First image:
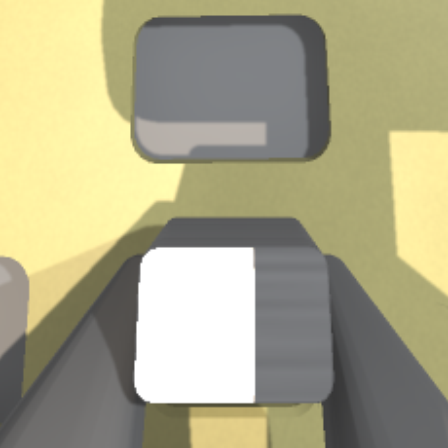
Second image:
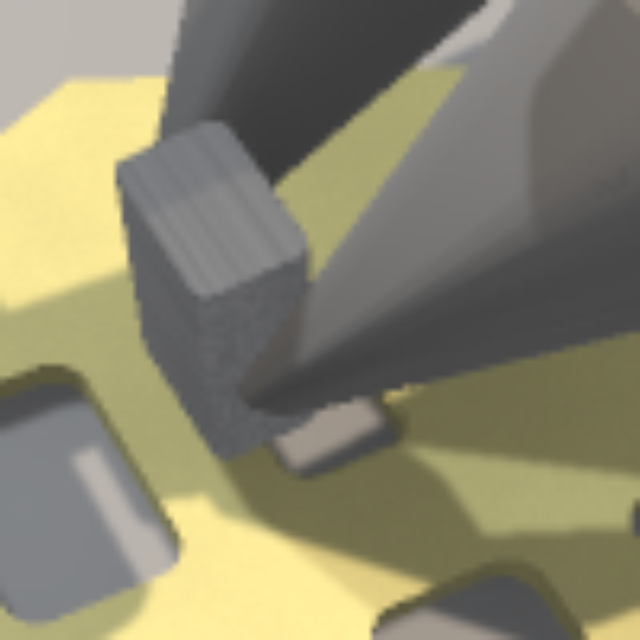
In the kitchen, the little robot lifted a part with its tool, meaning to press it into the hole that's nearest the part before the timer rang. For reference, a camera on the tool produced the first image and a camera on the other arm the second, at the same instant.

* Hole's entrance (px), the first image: (232, 342)
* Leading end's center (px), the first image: (233, 272)
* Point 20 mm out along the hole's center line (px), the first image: (226, 429)
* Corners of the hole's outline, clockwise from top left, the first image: (155, 279), (308, 278), (314, 409), (153, 410)
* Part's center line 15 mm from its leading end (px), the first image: (233, 298)
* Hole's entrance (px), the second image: (306, 383)
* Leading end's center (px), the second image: (228, 376)
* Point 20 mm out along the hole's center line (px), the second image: (327, 252)
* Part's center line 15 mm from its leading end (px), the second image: (217, 279)
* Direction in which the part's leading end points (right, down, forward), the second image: [0.11, 0.52, 0.85]
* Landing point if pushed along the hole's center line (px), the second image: (224, 412)
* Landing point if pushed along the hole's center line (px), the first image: (235, 256)

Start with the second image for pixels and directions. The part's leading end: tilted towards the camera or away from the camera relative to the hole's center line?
Away

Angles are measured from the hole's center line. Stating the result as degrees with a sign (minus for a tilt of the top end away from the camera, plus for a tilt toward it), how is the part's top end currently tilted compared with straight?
+3°

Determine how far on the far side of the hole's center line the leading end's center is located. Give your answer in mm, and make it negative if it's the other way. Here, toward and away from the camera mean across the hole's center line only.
-4.8

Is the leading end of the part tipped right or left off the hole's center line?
Right

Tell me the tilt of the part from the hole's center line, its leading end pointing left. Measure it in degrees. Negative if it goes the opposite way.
-7

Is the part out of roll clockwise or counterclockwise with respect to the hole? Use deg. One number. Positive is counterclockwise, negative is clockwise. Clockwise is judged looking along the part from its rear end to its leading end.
-1

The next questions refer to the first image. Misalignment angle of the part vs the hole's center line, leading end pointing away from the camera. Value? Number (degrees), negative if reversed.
7

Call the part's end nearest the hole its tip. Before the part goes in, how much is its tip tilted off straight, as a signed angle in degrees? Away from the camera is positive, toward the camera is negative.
+7°
